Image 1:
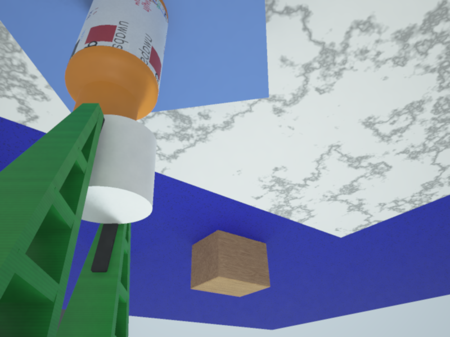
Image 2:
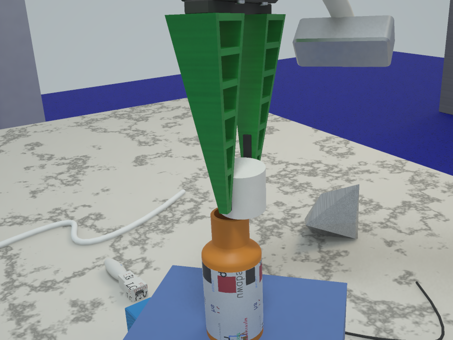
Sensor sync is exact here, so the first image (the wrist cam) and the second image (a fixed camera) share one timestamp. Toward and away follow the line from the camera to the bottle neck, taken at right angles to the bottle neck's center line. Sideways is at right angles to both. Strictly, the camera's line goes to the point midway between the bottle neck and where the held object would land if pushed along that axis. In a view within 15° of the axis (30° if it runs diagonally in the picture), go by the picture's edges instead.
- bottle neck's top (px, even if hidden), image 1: (100, 138)
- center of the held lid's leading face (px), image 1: (116, 140)
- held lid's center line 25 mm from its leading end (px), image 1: (106, 205)
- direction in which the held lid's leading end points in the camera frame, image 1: [-0.05, -0.86, 0.50]
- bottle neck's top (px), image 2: (229, 212)
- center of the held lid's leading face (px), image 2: (242, 207)
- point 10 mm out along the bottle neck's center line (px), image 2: (228, 196)
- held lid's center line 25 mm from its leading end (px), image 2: (240, 168)
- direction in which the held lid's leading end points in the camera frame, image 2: [0.05, 0.90, 0.43]
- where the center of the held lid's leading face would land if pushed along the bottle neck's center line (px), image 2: (242, 212)
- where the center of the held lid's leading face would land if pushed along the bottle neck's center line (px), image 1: (117, 133)
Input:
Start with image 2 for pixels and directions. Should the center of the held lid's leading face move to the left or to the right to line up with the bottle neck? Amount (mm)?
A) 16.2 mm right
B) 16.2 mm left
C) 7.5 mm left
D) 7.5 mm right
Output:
C
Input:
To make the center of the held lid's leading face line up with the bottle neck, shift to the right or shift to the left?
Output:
left
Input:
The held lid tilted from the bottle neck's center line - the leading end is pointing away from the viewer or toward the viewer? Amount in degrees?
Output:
away, 4°
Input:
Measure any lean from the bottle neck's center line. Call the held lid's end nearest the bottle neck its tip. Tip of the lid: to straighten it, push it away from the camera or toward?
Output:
Toward
